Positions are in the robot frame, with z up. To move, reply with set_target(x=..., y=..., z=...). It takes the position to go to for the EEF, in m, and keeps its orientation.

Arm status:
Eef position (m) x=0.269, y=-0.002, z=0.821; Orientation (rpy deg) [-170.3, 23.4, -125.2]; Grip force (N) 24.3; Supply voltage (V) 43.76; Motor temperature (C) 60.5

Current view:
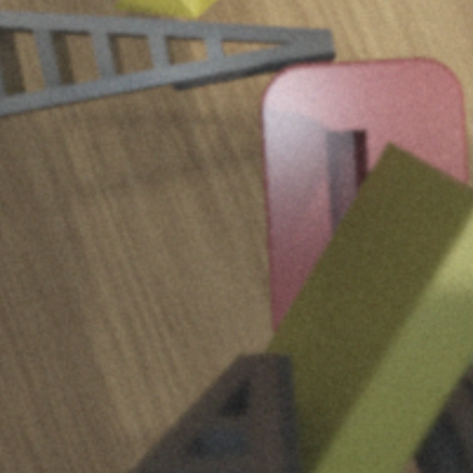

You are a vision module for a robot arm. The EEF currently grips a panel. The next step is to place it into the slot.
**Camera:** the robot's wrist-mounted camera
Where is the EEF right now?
x=0.269, y=-0.002, z=0.821

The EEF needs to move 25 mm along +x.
set_target(x=0.294, y=-0.002, z=0.821)
